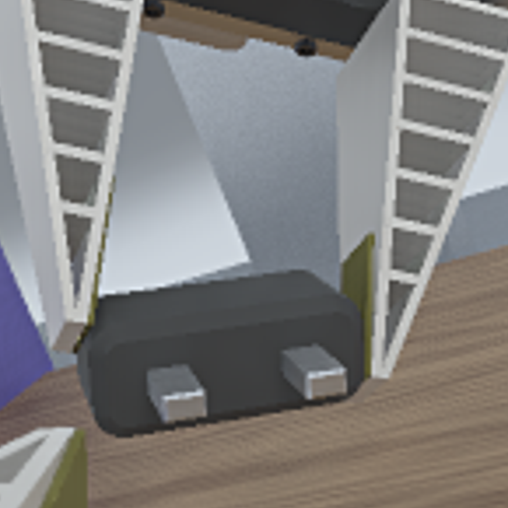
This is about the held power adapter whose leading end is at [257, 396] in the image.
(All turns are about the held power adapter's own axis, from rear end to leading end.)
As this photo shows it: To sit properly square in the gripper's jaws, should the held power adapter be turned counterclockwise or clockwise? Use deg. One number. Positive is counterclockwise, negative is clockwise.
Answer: -18

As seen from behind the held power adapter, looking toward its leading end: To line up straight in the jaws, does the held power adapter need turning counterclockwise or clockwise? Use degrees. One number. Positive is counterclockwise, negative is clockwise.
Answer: 18

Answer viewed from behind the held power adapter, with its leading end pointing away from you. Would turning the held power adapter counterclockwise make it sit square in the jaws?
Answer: Yes
